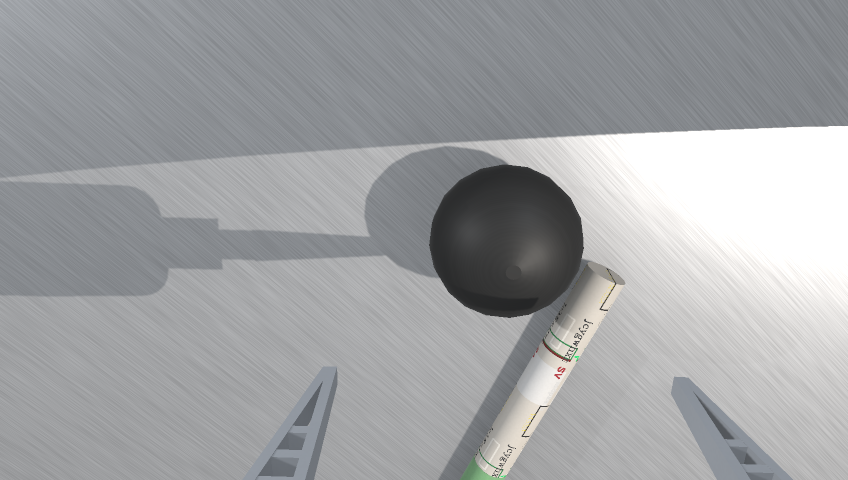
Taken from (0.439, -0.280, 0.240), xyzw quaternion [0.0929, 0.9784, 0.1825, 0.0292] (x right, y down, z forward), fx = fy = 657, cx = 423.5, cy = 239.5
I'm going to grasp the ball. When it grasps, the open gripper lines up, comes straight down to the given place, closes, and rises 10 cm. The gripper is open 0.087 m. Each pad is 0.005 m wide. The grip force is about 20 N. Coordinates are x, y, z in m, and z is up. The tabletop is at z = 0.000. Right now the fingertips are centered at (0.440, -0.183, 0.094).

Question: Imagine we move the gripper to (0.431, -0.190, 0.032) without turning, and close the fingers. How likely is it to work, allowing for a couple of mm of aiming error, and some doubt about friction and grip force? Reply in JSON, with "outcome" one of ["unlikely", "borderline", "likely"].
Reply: {"outcome": "likely"}

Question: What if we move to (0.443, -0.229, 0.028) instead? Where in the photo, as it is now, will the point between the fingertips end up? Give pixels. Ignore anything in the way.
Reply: (456, 150)

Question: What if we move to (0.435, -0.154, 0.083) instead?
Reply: (534, 438)
